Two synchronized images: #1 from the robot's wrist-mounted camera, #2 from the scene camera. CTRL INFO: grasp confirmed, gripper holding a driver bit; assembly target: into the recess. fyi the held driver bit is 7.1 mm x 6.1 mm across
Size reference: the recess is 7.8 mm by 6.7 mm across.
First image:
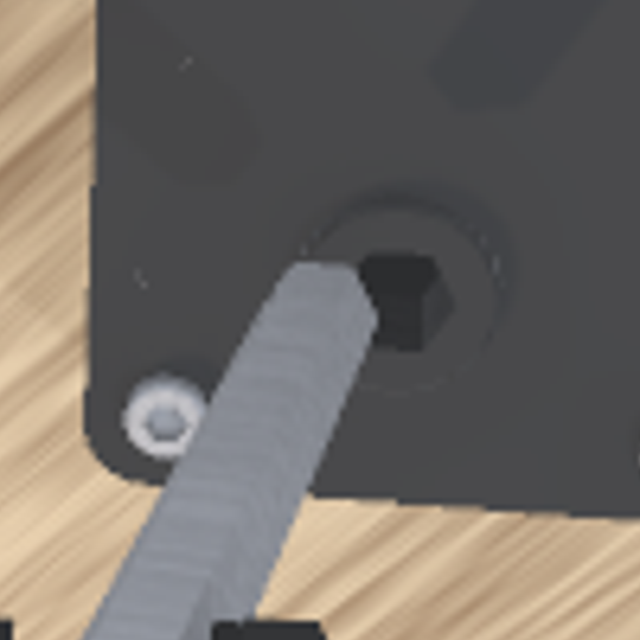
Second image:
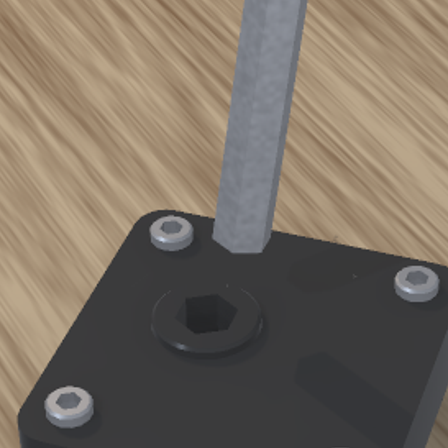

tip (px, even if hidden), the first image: (321, 310)
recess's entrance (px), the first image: (396, 302)
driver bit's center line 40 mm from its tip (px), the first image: (192, 578)
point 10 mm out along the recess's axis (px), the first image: (395, 370)
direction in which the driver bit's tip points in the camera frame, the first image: [0.23, -0.34, 0.91]
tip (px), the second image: (241, 240)
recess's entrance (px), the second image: (206, 313)
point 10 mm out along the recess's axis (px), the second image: (204, 248)
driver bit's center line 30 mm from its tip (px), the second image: (274, 10)
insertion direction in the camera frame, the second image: [-0.02, 0.74, 0.67]
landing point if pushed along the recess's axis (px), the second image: (241, 294)
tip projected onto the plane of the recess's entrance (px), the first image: (325, 255)
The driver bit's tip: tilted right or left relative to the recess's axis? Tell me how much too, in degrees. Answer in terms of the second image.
left, 7.5 degrees
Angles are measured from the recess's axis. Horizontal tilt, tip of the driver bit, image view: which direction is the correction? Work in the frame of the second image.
Right
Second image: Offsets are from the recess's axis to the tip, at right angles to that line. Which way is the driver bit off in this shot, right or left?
It's off to the right.
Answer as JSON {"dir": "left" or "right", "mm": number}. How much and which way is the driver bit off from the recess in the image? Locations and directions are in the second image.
{"dir": "right", "mm": 4.3}
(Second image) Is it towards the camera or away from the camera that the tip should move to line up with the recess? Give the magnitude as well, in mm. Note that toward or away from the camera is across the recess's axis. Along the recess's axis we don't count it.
towards, 3.4 mm
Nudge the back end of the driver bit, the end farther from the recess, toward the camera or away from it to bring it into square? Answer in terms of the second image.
Toward the camera
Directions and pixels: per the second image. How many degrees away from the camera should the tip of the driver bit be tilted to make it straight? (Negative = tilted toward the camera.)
5.2°
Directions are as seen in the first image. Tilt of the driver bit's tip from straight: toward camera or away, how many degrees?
Away, 5.6°
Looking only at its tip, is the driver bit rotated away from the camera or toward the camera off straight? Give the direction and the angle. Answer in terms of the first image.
Away from the camera, 5.6°
